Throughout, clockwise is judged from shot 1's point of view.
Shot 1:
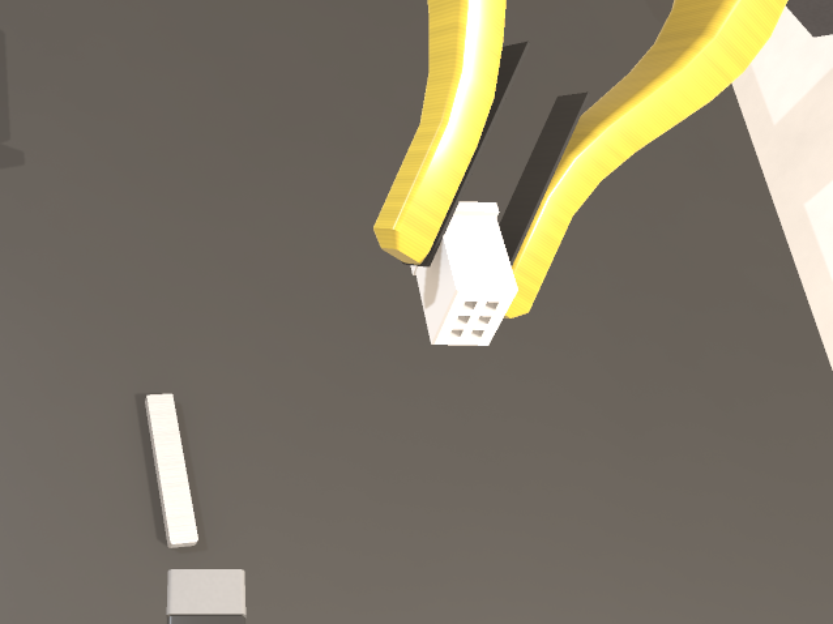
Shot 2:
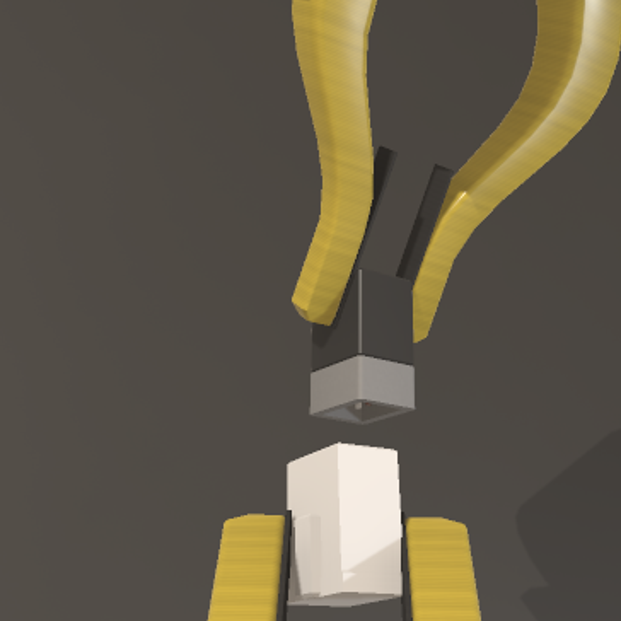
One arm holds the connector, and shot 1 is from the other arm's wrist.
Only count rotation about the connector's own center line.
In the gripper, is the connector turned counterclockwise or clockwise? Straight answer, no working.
counterclockwise
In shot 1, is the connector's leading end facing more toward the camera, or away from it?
toward
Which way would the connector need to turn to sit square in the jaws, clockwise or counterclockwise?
clockwise
